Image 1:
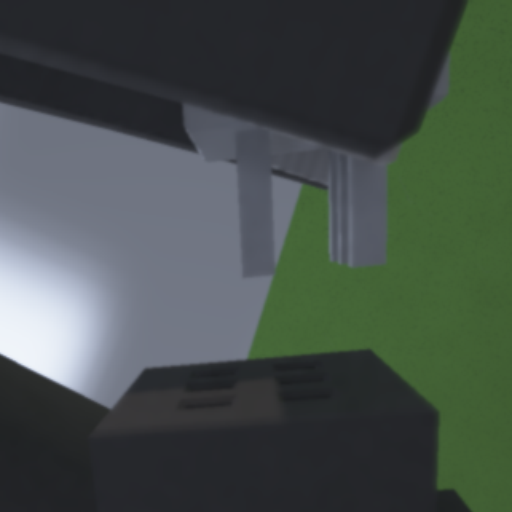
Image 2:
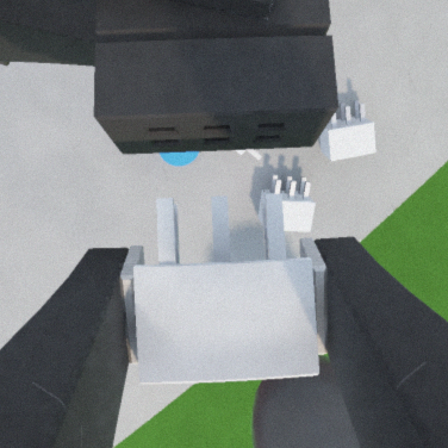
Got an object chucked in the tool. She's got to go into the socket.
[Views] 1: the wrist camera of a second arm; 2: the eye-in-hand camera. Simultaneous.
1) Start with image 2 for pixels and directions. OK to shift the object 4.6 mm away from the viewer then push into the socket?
No. That move goes the wrong way. Move the object 4.6 mm toward the viewer. Then push it straight in.
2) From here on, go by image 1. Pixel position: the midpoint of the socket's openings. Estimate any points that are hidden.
[256, 382]
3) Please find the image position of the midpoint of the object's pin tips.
[305, 267]
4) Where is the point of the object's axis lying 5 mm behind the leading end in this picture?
[304, 202]
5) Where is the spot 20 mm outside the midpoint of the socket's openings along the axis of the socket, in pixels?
[244, 130]
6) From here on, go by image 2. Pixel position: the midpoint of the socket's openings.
[217, 135]
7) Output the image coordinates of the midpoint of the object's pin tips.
[219, 200]
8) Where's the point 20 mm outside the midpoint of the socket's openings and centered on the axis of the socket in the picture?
[223, 269]
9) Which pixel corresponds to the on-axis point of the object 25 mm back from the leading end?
[228, 362]
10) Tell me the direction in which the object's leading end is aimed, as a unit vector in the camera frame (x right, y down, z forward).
[-0.06, -0.96, 0.26]
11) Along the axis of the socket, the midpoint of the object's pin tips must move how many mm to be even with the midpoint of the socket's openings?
9.2 mm
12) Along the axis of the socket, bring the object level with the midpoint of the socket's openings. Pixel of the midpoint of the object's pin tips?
[216, 141]
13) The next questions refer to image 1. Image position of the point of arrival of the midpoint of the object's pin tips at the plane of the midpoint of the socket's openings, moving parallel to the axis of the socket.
[308, 378]
